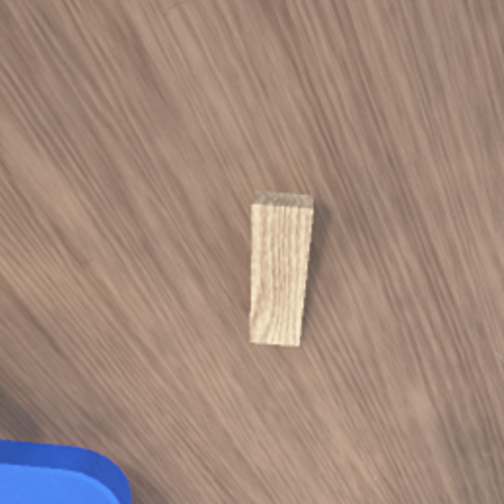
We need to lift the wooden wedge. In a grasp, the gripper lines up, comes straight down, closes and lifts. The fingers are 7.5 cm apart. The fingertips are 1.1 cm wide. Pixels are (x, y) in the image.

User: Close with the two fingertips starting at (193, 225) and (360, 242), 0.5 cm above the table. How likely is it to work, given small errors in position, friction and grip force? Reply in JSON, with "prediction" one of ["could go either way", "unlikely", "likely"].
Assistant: {"prediction": "likely"}
